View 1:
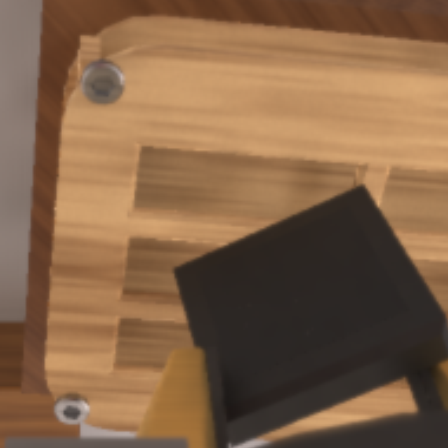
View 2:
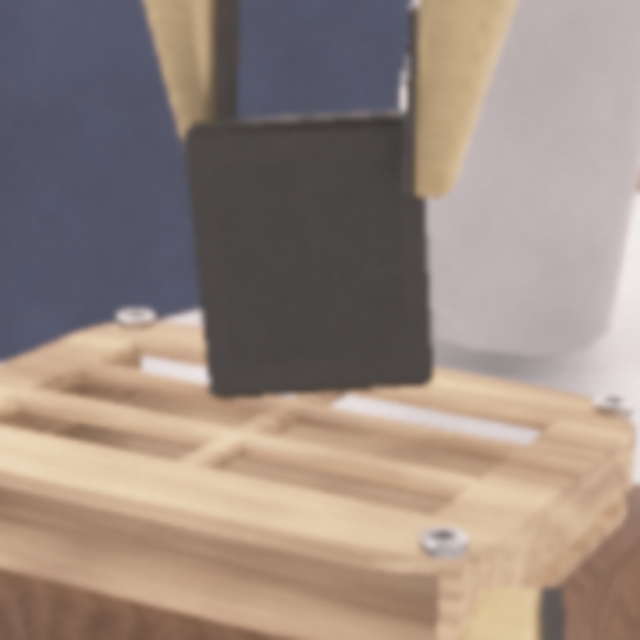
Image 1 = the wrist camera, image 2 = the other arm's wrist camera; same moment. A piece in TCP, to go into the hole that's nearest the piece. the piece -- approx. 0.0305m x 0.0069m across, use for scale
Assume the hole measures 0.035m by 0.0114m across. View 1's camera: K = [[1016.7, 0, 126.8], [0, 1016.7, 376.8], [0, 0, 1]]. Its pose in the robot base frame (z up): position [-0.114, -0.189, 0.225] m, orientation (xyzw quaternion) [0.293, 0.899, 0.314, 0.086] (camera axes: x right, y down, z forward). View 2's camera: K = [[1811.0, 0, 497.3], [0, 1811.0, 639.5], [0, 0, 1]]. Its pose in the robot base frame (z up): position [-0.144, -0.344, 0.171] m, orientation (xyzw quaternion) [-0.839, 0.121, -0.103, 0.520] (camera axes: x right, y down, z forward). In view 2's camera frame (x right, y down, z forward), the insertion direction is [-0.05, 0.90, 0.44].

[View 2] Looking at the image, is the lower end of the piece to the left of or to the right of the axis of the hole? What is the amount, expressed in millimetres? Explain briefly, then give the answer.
Leading end at (322, 389), hole at (333, 475)
Gap along the axis ≈ 11.4 mm
Pushed straight in, it lands at (321, 467)
Its miss has a component of 11.6 px to the left
Scale that way ≈ 7.2 px/mm
Offset = 11.6 / 7.2 = 1.6 mm
So: left, 1.6 mm
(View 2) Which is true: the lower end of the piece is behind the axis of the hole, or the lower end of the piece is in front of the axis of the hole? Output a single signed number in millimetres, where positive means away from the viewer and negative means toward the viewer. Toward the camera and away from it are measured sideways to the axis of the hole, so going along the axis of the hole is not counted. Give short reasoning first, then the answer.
View 2: leading end at (322, 389), hole at (333, 475)
View 1: leading end at (272, 240), hole at (246, 190)
Let g be the gap along the axis, d the offset away from view 2's camera, and s the offset to the right in view 2
s ≈ -1.6 mm
In view 2 it looks 11.8 mm out along the axis: 0.93 g + 0.36 d = 11.8
In view 1 it looks 8.2 mm out along the axis: 0.48 g + 0.87 d + 0.08 s = 8.2
Solving: g = 11.4 mm, d = 3.3 mm
So: 3.3
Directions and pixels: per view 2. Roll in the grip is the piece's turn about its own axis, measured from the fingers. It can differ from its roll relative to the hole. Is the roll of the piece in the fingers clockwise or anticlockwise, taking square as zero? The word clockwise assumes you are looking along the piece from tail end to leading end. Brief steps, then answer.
Across its leading end, its midline runs from (220, 395) to (423, 382)
Square in the fingers, that would run from (229, 383) to (417, 394)
So it's rolled about 24° anticlockwise
So: anticlockwise
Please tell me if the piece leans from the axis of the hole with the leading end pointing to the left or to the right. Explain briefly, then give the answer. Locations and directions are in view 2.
Leading end at (322, 389)
30 mm back along its center line: (305, 166)
If it were straight, that would be at (323, 168)
The difference has a component of 17.4 px to the left
At about 7.7 px/mm, that's 17.4 / 7.7 = 2.3 mm
Its tail end leans asin(2.3 / 30) = 4° that way, so its leading end points to the right
So: right
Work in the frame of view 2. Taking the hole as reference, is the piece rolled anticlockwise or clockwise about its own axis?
anticlockwise
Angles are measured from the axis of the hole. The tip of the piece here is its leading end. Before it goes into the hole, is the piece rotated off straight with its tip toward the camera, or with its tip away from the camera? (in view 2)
It's rotated with its tip toward the camera.
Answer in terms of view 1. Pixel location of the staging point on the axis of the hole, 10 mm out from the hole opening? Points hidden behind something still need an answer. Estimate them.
(254, 221)
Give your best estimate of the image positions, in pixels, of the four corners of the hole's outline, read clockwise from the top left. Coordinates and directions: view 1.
(140, 147), (362, 166), (345, 230), (132, 213)
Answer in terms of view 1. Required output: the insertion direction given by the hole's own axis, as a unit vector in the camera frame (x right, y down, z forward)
[-0.03, -0.61, 0.79]
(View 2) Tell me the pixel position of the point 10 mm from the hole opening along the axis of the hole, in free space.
(333, 406)
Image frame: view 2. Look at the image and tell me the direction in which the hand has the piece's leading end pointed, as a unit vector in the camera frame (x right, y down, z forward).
[0.03, 0.91, 0.40]
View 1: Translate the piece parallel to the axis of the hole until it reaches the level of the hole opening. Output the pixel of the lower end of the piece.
(261, 203)
